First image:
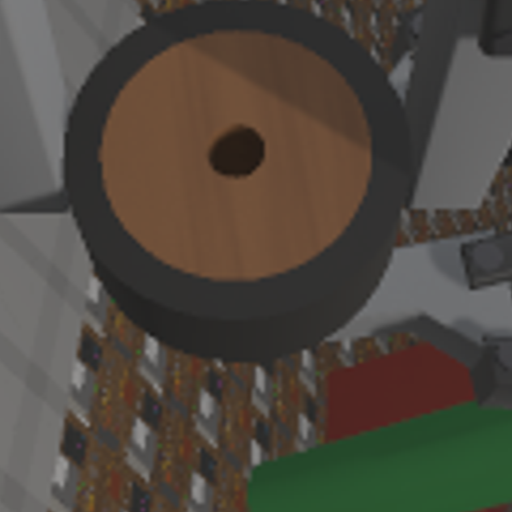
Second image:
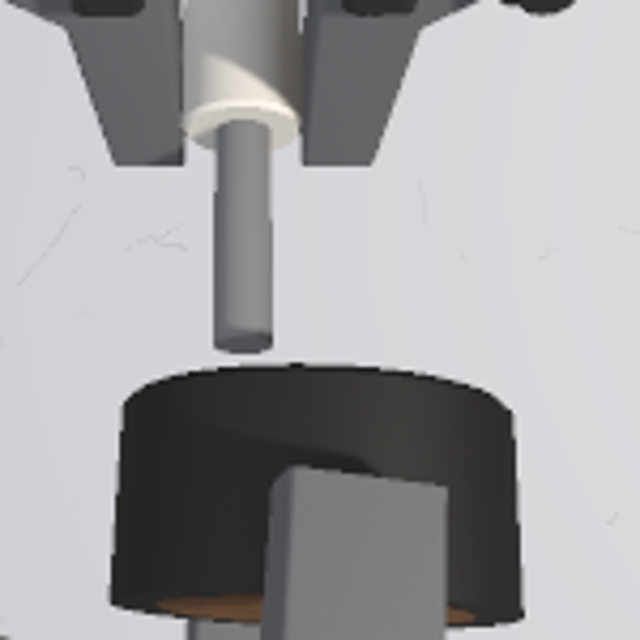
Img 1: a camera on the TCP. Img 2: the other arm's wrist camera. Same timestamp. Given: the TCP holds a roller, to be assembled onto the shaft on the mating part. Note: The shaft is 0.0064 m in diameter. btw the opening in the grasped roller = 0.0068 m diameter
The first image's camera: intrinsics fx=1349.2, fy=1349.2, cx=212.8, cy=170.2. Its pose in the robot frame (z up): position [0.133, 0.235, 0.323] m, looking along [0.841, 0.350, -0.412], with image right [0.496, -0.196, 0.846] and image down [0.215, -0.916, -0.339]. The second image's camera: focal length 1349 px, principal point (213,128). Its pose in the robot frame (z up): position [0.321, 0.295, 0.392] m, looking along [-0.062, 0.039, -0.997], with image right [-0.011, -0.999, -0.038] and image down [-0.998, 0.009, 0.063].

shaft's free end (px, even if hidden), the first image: (240,173)
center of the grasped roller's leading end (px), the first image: (240,211)
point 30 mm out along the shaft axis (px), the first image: (239,81)
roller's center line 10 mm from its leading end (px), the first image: (238,182)
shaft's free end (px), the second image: (243,345)
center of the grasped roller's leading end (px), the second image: (315,410)
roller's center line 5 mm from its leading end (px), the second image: (315,459)
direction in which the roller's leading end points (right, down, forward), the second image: [0.04, -0.91, 0.41]
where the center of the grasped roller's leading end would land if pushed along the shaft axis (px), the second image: (314,349)
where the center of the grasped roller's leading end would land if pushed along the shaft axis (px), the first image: (240,227)
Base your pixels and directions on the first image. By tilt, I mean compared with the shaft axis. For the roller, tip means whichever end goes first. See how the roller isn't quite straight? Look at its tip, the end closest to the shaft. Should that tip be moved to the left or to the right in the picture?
Left
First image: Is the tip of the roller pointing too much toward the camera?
Yes
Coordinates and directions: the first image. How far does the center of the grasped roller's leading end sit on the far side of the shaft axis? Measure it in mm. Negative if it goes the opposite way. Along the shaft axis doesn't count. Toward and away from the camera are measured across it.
-7.7
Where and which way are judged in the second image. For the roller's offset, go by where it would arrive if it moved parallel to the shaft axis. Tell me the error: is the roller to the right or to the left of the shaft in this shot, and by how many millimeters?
To the right, 7.6 millimeters
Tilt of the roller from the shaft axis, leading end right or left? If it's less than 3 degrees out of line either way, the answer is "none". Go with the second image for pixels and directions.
none
